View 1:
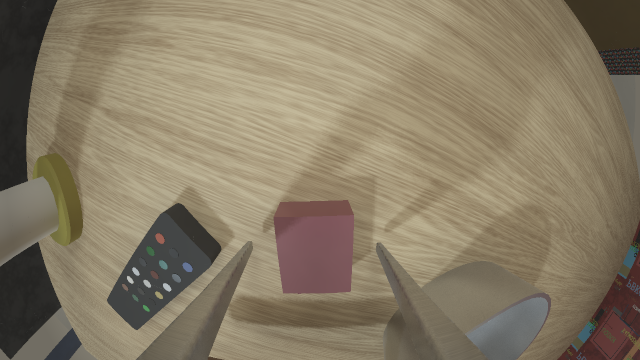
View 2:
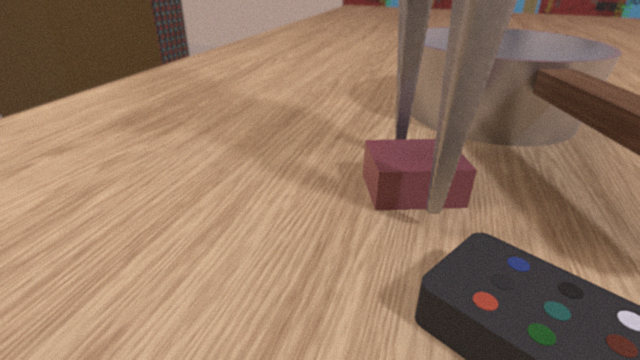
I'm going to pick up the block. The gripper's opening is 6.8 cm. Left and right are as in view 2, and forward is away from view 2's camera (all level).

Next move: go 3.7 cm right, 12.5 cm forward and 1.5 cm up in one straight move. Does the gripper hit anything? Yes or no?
Yes
